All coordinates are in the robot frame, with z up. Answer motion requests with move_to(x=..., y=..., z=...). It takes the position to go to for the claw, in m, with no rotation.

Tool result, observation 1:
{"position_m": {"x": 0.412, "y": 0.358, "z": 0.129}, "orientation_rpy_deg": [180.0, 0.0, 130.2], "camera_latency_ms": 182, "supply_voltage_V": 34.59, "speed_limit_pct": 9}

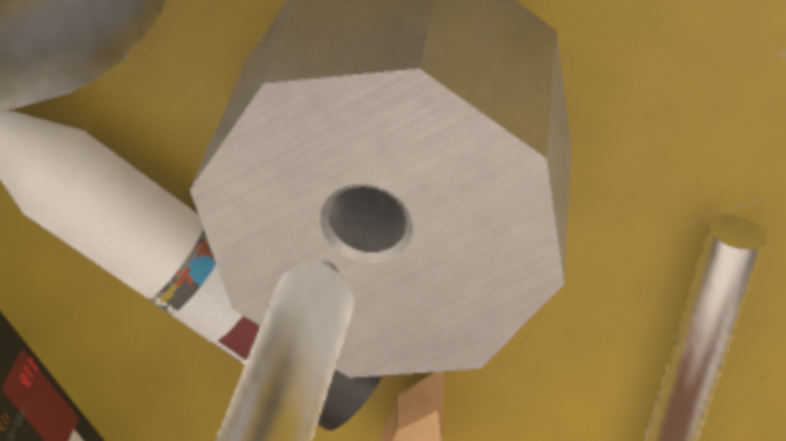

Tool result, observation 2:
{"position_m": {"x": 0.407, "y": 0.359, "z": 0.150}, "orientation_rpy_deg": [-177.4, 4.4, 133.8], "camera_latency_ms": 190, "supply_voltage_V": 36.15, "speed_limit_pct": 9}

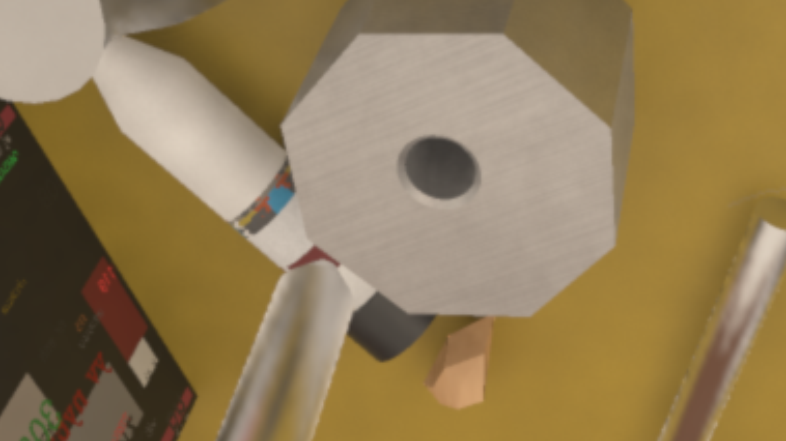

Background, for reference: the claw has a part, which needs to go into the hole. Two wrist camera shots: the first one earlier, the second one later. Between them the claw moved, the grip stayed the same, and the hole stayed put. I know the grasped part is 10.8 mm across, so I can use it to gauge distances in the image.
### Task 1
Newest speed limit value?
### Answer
9%
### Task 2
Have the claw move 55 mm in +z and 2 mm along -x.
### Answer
move_to(x=0.405, y=0.359, z=0.205)
